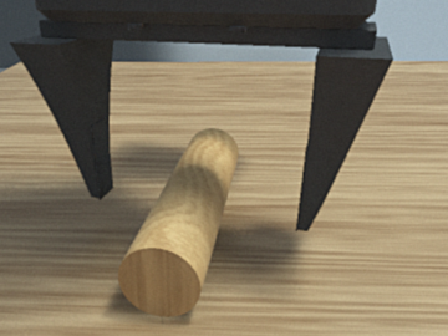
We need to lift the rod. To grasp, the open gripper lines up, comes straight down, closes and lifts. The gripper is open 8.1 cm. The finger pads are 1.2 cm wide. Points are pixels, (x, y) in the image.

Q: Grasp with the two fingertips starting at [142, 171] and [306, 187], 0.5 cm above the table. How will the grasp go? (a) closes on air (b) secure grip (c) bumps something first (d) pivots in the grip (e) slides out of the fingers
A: b
